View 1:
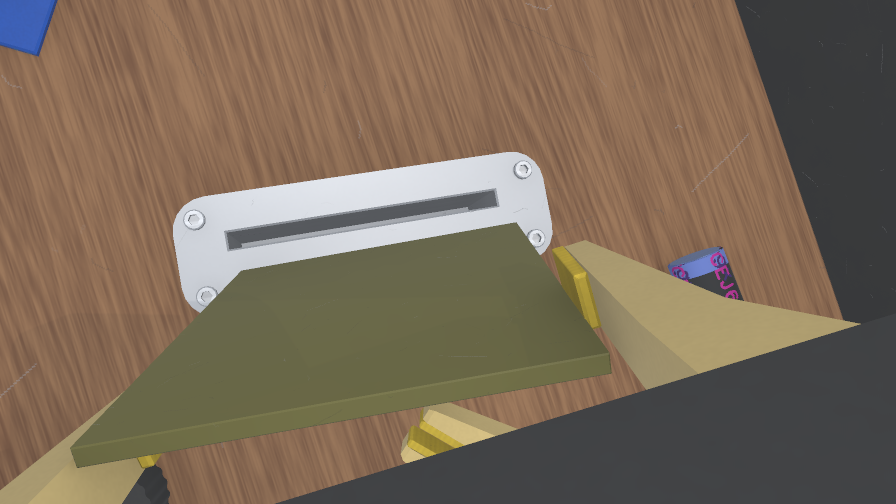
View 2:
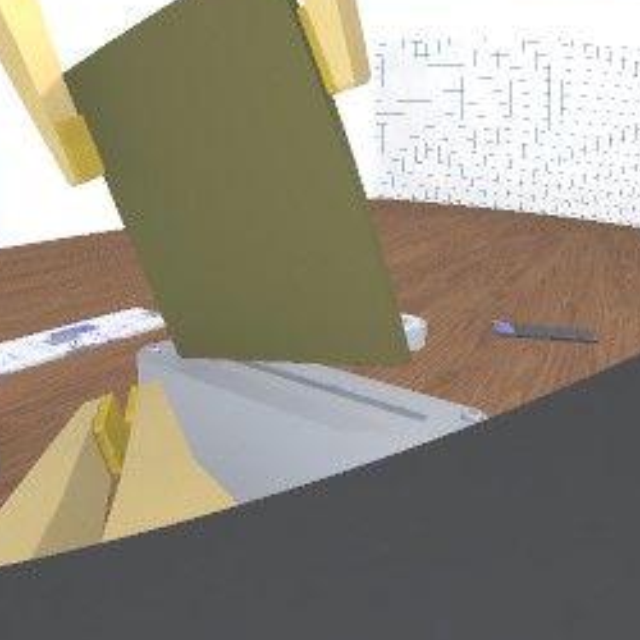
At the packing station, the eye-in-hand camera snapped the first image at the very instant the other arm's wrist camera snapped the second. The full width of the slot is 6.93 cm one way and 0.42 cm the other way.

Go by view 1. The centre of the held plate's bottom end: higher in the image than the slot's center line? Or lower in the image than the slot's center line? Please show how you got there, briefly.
Leading end at (380, 251), slot at (367, 218)
Gap along the axis ≈ 7.4 mm
Pushed straight in, it lands at (377, 253)
Its miss has a component of 35.4 px down in the image
Scale that way ≈ 3.89 px/mm
Offset = 35.4 / 3.89 = 9.1 mm
Final answer: Lower
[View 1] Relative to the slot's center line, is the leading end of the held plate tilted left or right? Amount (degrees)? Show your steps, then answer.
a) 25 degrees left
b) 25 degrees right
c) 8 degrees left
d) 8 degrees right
Leading end at (380, 251)
50 mm back along its center line: (362, 324)
If it were straight, that would be at (407, 230)
The difference has a component of 42.0 px left
At about 5.91 px/mm, that's 42.0 / 5.91 = 7.1 mm
Its rear end leans asin(7.1 / 50) = 8° that way, so its leading end points right
Final answer: d
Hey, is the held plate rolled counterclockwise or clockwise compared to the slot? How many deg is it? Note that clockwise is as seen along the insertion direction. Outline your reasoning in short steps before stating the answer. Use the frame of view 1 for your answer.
Across its leading end, its midline runs from (243, 275) to (516, 227)
Matched to the slot, that would run from (242, 272) to (517, 230)
So it's rolled about 1° counterclockwise
Final answer: Counterclockwise, 1 degree
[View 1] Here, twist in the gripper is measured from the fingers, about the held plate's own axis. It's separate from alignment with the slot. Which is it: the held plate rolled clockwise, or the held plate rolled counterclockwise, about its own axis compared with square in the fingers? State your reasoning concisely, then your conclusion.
Across its leading end, its midline runs from (243, 275) to (516, 227)
Square in the fingers, that would run from (249, 293) to (512, 209)
So it's rolled about 8° clockwise
Final answer: Clockwise
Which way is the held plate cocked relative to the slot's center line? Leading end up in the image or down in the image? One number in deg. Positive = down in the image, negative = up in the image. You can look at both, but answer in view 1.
-19
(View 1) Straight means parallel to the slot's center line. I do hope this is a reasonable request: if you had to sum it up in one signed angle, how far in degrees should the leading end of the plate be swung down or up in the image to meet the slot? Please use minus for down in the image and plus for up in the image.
-19°
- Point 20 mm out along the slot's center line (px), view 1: (374, 207)
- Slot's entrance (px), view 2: (299, 378)
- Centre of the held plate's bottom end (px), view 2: (278, 359)
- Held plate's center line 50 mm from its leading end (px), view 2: (200, 150)
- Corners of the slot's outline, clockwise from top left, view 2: (196, 349), (207, 346), (429, 414), (420, 420)
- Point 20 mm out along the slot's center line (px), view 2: (302, 298)
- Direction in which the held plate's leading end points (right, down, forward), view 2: [0.35, 0.88, 0.32]
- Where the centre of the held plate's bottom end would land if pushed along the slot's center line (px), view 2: (277, 389)
